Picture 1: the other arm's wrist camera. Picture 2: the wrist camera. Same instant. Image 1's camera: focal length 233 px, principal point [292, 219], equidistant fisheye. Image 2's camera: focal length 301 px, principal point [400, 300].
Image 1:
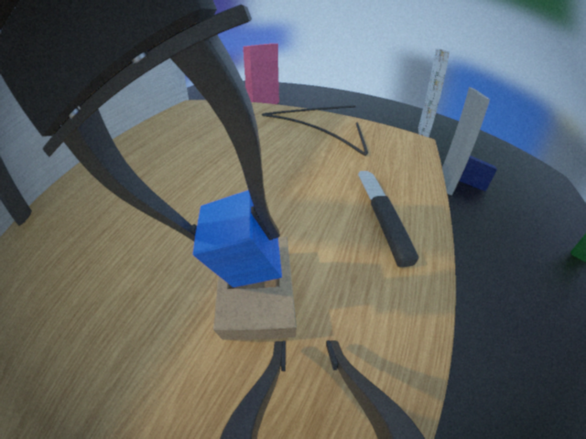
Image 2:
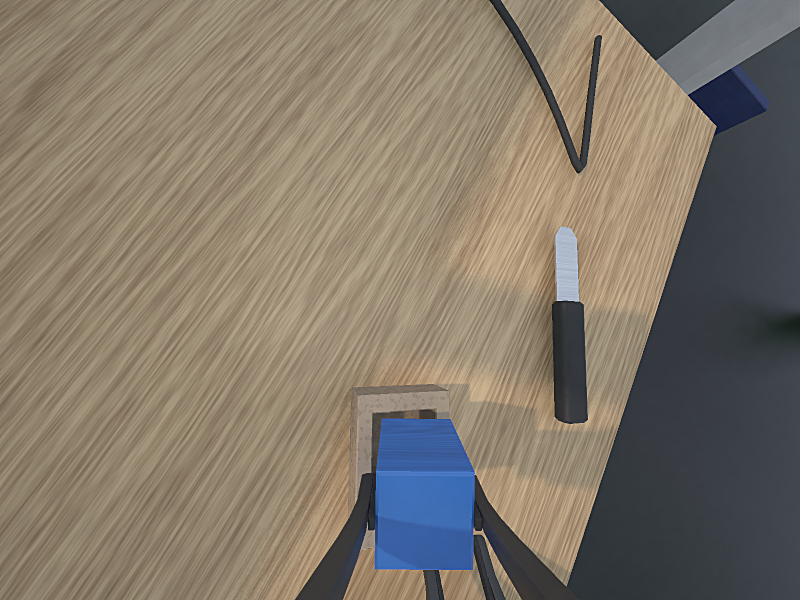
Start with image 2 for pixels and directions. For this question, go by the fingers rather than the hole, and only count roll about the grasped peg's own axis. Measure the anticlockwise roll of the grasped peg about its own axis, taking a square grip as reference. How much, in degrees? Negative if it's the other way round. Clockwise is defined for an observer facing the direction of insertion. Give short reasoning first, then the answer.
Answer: Across its leading end, its midline runs from [383, 451] to [447, 452]
Square in the fingers, that would run from [383, 451] to [447, 452]
So it's rolled about 0°
Final answer: 0

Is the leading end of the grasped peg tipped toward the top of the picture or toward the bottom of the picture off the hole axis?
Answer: Up

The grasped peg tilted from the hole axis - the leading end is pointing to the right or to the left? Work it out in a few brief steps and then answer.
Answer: Leading end at [415, 451]
30 mm back along its center line: [420, 489]
If it were straight, that would be at [441, 479]
The difference has a component of 19.5 px to the left
At about 2.27 px/mm, that's 19.5 / 2.27 = 8.6 mm
Its tail end leans asin(8.6 / 30) = 17° that way, so its leading end points to the right
Final answer: Right
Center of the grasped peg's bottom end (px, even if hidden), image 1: [256, 260]
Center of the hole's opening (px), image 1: [253, 266]
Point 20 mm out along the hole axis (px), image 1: [249, 249]
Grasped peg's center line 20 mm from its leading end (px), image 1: [244, 246]
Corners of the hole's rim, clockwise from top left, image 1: [231, 248], [276, 245], [279, 286], [227, 288]
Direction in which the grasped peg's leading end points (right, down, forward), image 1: [0.27, 0.58, 0.77]
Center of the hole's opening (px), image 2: [405, 445]
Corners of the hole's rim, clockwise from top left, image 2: [373, 413], [435, 409], [435, 476], [371, 485]
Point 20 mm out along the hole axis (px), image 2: [418, 461]
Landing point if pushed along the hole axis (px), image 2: [410, 446]
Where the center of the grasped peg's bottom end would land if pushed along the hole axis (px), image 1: [257, 266]
